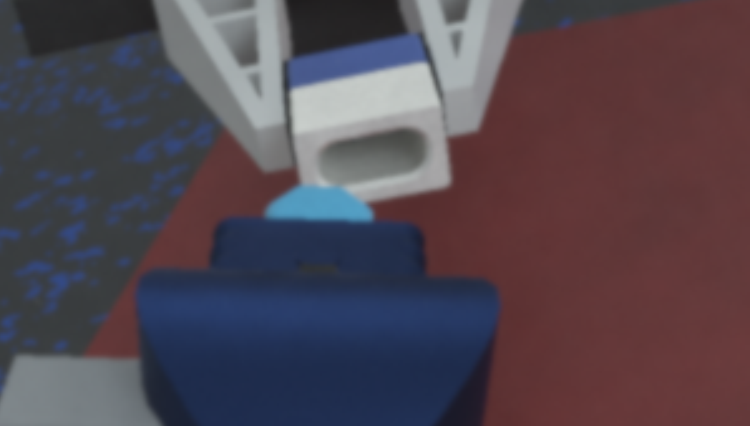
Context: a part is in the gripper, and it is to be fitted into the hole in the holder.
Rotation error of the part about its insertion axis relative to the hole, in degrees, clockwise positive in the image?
+12
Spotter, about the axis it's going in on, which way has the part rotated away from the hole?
Clockwise
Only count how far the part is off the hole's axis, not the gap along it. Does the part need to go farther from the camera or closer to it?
Farther from the camera, by 3 mm.
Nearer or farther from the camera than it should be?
nearer
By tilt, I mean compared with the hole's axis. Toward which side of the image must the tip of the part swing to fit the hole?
Left
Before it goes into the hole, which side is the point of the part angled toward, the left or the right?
It's angled toward the right.
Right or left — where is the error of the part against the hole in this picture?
Left
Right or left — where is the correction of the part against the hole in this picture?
Right
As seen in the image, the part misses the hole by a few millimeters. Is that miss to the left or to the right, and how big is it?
To the left, 6 mm
